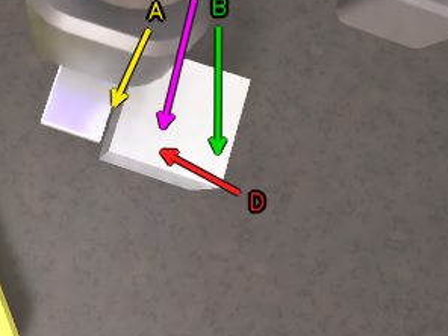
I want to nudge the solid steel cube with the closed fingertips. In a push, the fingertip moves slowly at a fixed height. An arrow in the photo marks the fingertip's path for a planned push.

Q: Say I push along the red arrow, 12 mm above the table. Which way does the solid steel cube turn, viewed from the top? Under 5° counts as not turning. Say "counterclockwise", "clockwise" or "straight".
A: clockwise
